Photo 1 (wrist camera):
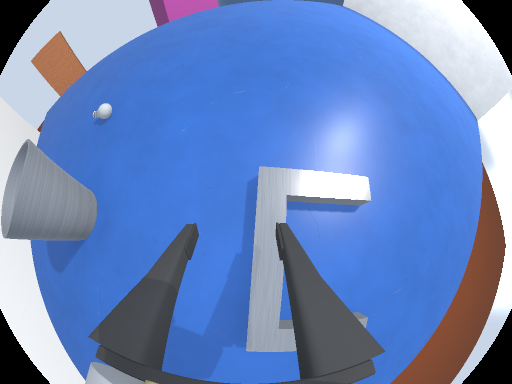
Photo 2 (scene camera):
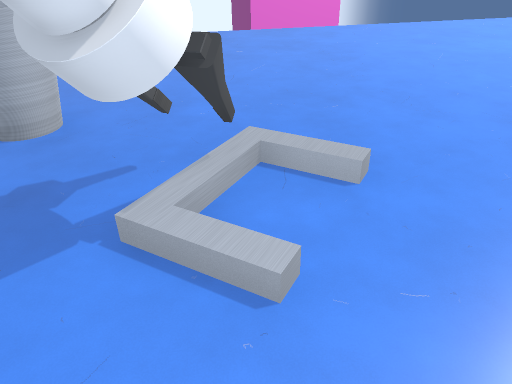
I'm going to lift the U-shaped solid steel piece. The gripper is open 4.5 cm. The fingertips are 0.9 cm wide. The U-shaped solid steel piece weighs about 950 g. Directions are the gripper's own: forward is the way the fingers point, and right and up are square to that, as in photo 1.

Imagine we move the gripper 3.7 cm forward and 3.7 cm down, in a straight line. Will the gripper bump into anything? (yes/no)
yes

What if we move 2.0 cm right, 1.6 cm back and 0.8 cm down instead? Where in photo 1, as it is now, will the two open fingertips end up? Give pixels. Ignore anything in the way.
(230, 259) and (314, 255)

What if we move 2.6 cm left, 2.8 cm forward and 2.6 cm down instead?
(182, 231) and (236, 232)
